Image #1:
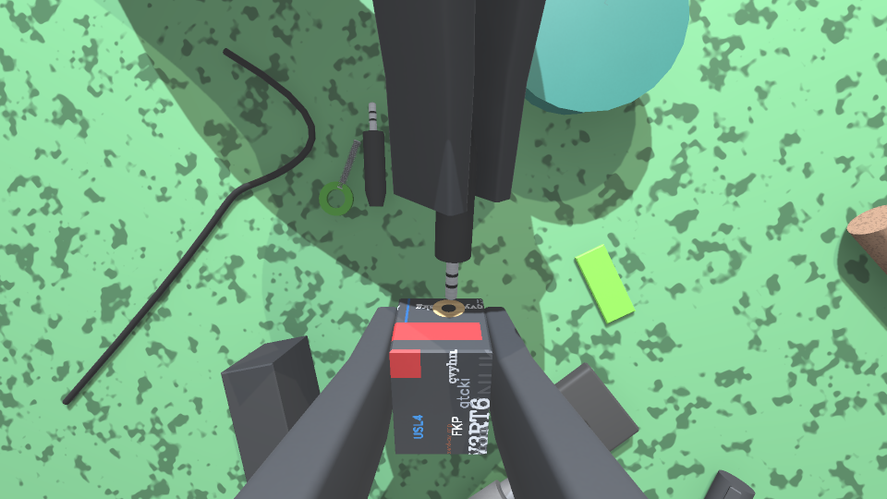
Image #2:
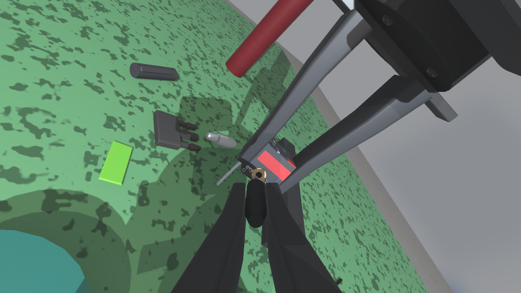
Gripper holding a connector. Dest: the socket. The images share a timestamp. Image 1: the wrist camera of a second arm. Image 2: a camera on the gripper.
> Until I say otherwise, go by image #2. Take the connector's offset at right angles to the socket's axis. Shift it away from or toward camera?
Toward

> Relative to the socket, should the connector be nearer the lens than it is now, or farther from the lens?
Nearer

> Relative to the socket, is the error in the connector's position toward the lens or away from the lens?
Away from the lens

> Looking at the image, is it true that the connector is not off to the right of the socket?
Yes

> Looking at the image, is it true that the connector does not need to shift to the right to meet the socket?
No

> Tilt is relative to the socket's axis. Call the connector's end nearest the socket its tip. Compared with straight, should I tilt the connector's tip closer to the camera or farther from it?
Closer to the camera.

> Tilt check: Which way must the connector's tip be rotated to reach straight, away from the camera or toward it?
The tip must be rotated 1.8° toward the camera.

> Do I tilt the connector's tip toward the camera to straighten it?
Yes.
